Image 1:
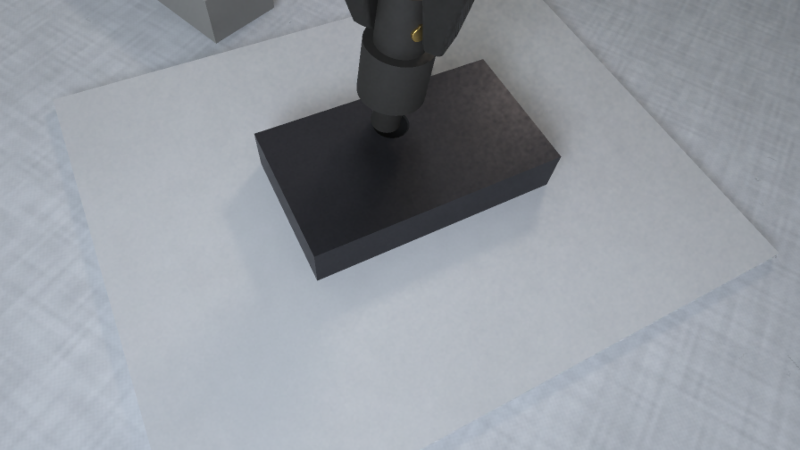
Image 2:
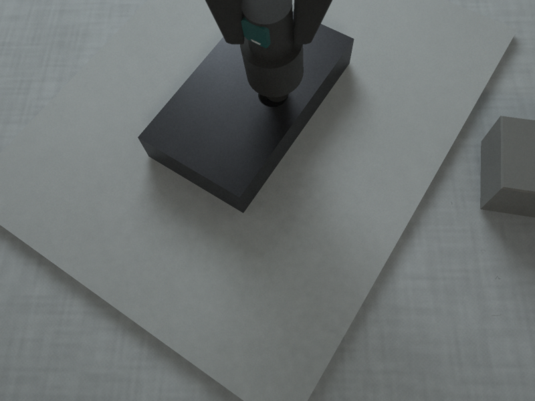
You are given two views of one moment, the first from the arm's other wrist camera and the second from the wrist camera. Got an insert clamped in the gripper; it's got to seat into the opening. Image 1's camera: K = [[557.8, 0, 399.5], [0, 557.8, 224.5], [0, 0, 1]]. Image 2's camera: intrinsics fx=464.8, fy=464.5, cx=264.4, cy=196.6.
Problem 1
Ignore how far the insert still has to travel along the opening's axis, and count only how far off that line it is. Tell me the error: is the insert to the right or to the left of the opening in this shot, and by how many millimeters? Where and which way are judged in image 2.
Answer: To the right, 1.7 millimeters
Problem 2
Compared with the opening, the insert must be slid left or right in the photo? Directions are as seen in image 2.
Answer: Left
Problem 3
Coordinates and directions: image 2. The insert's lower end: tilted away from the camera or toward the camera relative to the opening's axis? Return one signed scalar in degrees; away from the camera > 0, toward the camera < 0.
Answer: 4.8
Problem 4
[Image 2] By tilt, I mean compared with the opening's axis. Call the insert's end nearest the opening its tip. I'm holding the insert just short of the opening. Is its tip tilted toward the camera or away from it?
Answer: Away from the camera.
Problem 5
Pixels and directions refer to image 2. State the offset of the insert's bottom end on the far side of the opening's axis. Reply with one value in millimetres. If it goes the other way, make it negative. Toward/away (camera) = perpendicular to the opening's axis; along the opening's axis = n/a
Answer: 0.9
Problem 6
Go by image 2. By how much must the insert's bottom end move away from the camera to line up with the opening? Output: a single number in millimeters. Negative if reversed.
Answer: -0.9
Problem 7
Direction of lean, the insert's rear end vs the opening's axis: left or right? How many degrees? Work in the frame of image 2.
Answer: left, 2.6°
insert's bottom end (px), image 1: (385, 122)
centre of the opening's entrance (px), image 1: (391, 123)
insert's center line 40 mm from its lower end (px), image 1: (404, 16)
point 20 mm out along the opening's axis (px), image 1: (395, 78)
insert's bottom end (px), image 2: (277, 91)
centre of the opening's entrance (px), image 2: (273, 94)
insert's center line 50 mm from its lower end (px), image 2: (266, 3)
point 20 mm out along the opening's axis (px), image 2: (271, 61)
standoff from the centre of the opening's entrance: 0.6 mm
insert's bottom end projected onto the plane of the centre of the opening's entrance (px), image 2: (277, 92)
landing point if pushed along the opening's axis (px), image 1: (385, 123)
